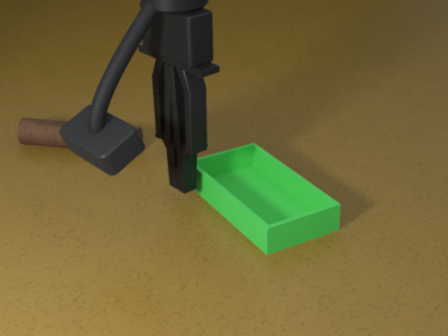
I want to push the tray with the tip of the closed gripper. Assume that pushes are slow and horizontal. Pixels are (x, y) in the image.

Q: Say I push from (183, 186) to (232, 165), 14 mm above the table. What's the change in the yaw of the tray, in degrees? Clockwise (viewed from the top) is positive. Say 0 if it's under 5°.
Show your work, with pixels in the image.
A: In the image, it goes mostly right.
The center of mass is at (259, 198). Projected to the push's height, it's at (259, 192).
The push's line passes above the center of mass.
Pushing right, above the center of mass, turns it clockwise.
Answer: 33
